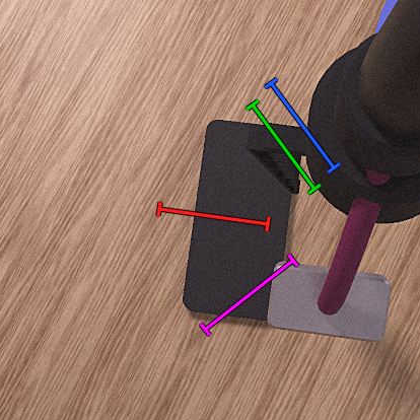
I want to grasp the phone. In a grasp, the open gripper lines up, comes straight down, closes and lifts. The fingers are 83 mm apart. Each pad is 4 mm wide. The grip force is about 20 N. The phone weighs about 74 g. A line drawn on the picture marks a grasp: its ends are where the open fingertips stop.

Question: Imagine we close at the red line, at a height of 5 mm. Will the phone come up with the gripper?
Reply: No.
